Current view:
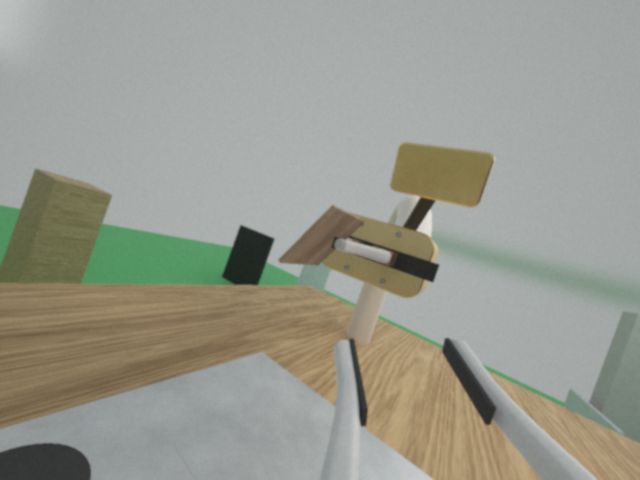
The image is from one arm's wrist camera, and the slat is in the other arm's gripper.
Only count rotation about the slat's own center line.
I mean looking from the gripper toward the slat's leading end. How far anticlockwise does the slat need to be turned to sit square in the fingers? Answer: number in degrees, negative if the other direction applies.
-31
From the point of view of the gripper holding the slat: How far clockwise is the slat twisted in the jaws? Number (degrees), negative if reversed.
-31
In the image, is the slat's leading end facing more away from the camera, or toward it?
Toward
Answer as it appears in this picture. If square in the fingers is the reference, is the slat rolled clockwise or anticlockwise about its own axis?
Clockwise
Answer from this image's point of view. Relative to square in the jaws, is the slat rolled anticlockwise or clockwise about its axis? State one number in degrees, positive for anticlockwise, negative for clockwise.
-31
